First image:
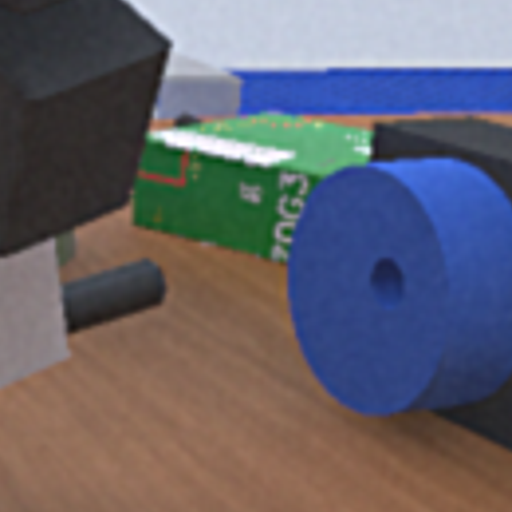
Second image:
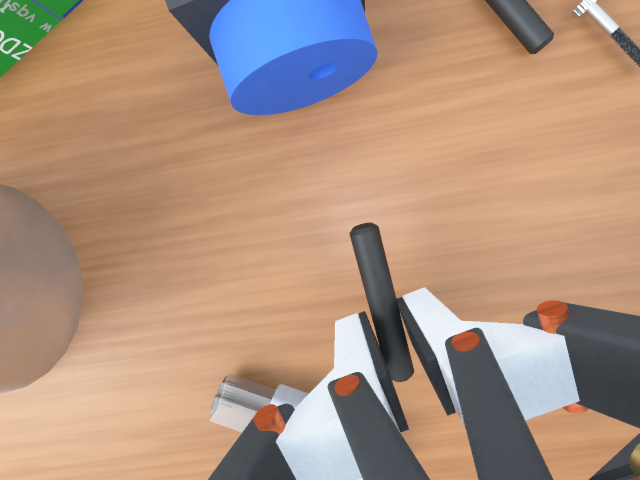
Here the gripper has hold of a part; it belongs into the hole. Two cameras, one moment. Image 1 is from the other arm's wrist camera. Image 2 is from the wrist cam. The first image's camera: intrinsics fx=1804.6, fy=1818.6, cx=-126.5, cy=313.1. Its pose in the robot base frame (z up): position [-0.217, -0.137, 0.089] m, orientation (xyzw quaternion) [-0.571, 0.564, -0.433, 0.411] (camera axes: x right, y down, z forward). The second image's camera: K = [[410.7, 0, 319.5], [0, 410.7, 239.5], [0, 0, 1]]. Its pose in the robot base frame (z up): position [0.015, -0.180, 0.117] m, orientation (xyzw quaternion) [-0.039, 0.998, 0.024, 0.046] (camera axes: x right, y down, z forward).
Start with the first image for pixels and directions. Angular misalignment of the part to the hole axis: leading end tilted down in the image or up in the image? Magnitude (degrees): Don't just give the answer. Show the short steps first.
Leading end at (157, 280)
10 mm back along its center line: (90, 301)
If it were straight, that would be at (92, 286)
The difference has a component of 14.8 px down in the image
At about 7.66 px/mm, that's 14.8 / 7.66 = 1.9 mm
Its rear end leans asin(1.9 / 10) = 11° that way, so its leading end points up in the image
Answer: up, 11 degrees
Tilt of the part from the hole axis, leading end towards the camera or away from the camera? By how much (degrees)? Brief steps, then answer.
If it were straight, the part would be seen about 58° from end-on
It's seen about 66° from end-on
Its rear end leans 66 - 58 = 8° away from the camera, so its leading end points towards the camera
Answer: towards, 8 degrees
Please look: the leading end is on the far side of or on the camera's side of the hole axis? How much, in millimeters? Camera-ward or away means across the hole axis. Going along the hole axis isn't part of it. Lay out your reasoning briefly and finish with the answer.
The first image: leading end at (157, 280), hole at (387, 283)
The second image: leading end at (362, 226), hole at (323, 71)
Let g be the gap along the axis, d the offset away from the first image's camera, and s the offset downward in the first image
s ≈ -3.4 mm
In the first image it looks 29.2 mm out along the axis: 0.78 g + 0.63 d + 0.01 s = 29.2
In the second image it looks -2.6 mm across the axis (right is positive): -0.96 d + 0.28 s = -2.6
Solving: g = 36.1 mm, d = 1.7 mm
Answer: far side, 1.7 mm
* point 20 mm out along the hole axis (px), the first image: (269, 295)
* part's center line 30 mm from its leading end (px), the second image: (393, 343)
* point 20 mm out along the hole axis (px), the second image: (351, 154)
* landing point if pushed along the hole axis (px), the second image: (311, 71)
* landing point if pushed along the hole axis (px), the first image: (377, 259)
